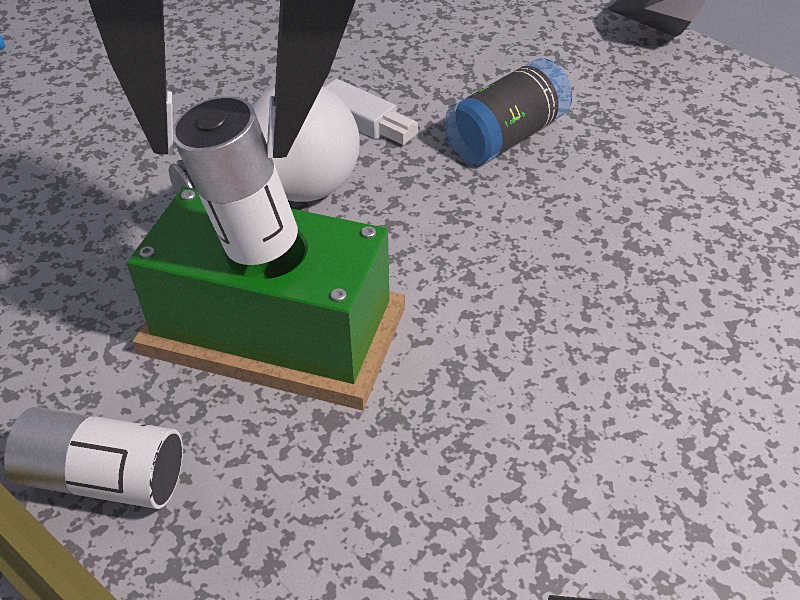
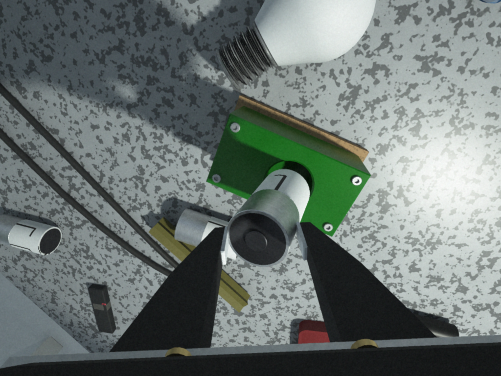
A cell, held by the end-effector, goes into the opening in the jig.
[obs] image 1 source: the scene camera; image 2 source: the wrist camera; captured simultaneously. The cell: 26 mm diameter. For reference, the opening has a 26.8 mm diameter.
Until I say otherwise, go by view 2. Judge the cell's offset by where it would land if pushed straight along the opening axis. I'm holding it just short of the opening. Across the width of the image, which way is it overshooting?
To the left.

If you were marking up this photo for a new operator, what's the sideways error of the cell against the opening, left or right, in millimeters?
Left, 0.9 mm

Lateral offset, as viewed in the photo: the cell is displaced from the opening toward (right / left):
Left

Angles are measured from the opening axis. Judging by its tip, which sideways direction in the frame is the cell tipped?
Right

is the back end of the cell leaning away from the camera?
yes

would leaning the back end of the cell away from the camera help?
no

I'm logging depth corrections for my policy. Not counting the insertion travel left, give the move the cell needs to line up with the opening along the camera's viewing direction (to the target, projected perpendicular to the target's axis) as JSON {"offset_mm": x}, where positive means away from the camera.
{"offset_mm": -1.7}

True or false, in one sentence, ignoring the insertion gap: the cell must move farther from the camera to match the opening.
False, it must not move farther from the camera.

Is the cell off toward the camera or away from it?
away
